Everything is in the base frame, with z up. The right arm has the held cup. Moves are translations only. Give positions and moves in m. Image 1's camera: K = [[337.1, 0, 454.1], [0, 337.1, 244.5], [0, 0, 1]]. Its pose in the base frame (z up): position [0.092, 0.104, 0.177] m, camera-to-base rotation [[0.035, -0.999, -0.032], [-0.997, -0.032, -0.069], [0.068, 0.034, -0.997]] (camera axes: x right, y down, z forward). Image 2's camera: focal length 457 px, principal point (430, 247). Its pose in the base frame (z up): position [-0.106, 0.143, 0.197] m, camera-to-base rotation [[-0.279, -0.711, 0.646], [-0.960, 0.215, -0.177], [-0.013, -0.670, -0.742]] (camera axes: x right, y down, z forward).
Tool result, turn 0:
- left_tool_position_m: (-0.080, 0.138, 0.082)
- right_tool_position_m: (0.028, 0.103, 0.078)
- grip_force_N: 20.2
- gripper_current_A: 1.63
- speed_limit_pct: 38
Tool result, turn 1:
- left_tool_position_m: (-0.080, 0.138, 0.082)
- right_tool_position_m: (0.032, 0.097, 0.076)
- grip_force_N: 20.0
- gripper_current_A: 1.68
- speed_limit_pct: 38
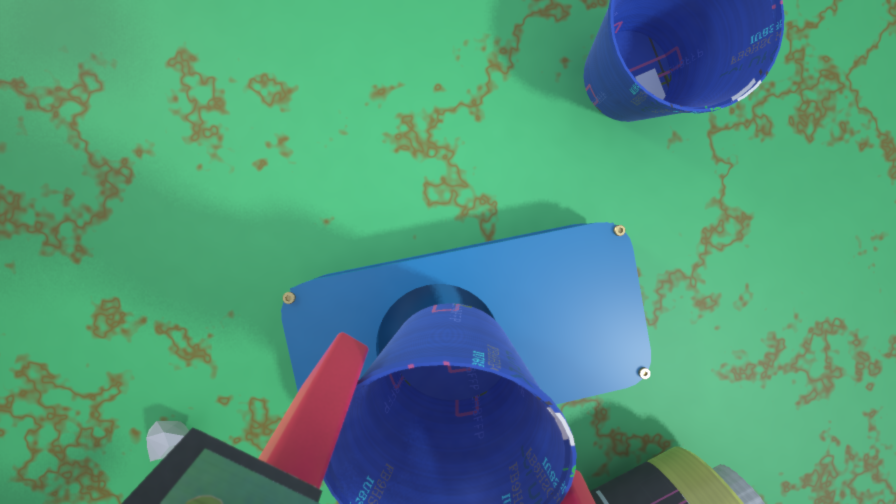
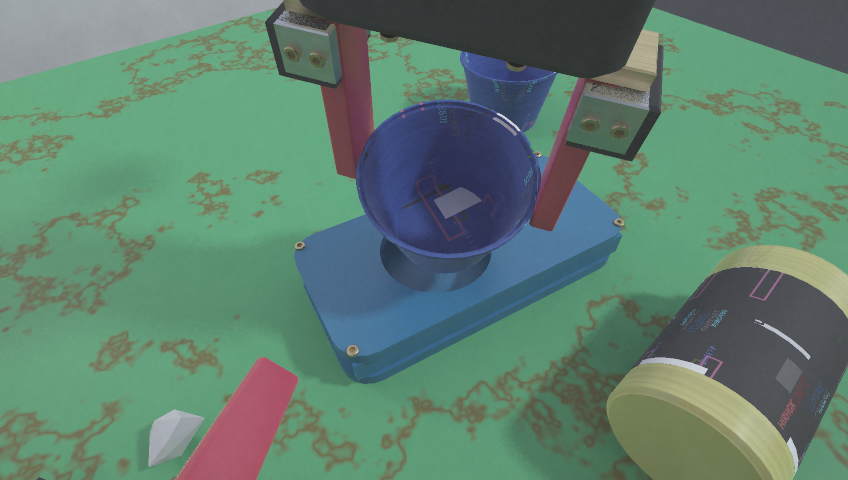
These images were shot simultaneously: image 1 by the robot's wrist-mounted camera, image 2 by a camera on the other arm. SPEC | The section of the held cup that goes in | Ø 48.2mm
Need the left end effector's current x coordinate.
-0.080

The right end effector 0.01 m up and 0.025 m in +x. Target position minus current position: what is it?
(0.025, 0.000, 0.010)
